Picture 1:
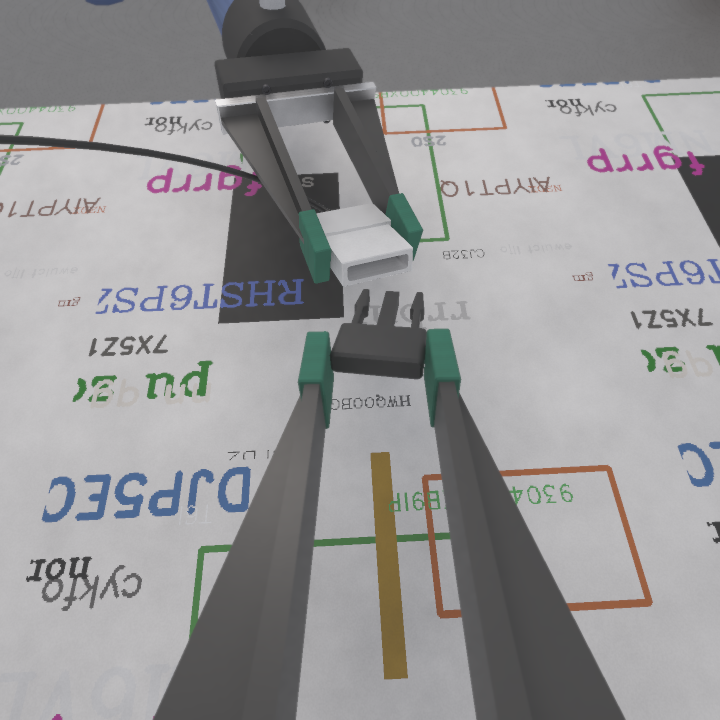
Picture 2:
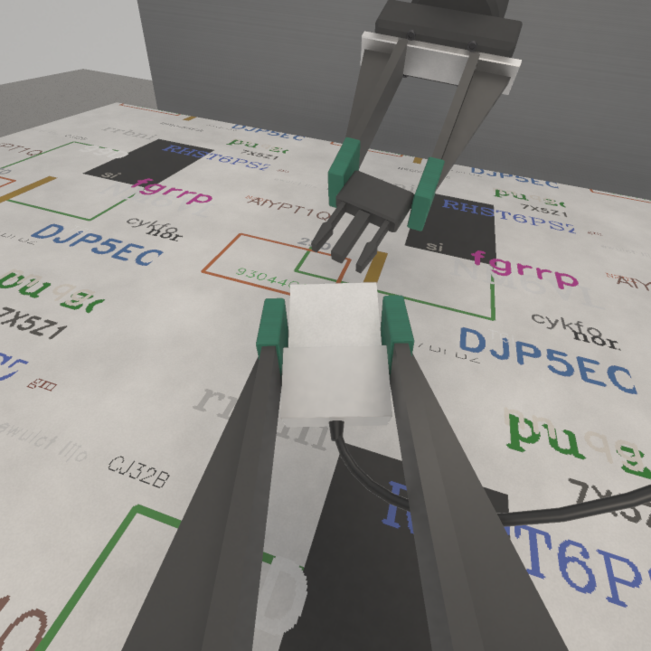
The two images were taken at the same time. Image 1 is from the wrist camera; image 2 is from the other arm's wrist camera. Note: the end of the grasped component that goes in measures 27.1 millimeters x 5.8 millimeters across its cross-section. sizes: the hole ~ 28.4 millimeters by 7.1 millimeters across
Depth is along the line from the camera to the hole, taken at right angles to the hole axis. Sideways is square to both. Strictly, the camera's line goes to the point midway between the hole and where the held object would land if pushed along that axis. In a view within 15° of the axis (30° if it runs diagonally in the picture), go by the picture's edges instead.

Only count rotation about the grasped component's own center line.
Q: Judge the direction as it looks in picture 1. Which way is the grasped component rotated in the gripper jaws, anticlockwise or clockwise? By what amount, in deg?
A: 0.1° anticlockwise
